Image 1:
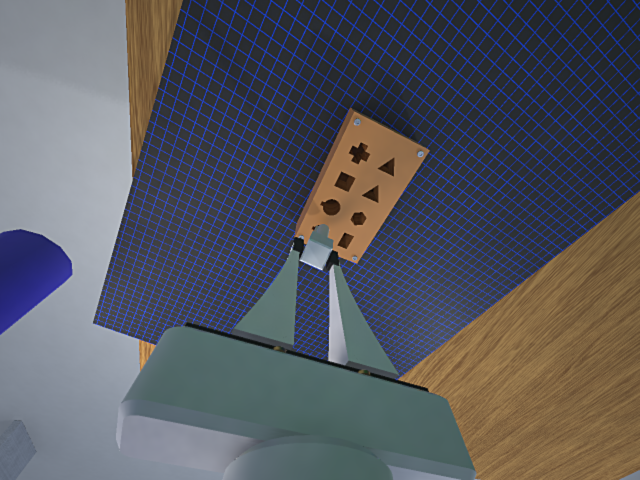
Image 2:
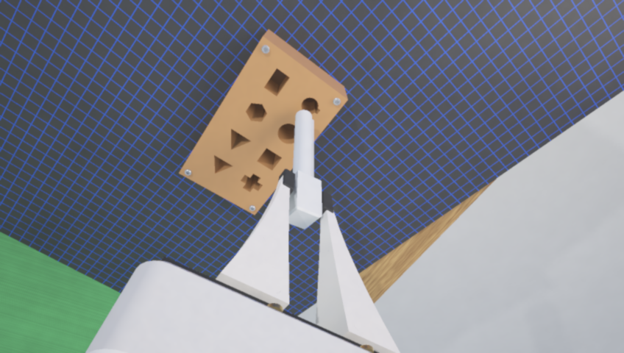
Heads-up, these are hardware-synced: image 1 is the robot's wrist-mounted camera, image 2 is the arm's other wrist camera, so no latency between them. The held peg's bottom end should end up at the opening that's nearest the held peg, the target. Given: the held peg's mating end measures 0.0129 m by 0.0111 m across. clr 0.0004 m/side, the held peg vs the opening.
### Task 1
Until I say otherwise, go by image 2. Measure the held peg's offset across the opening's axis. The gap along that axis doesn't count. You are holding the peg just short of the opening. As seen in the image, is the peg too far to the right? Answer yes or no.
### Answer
No

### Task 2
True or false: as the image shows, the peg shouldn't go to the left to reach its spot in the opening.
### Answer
True

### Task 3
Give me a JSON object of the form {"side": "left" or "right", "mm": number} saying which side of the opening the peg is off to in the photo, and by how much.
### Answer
{"side": "left", "mm": 4.0}

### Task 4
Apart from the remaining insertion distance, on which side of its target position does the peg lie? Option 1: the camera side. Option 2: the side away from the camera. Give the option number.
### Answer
2

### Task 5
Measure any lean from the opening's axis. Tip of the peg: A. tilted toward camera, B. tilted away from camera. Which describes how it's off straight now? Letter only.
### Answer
A

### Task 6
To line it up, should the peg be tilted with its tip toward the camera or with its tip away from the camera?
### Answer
Tilt it 19° with its tip away from the camera.
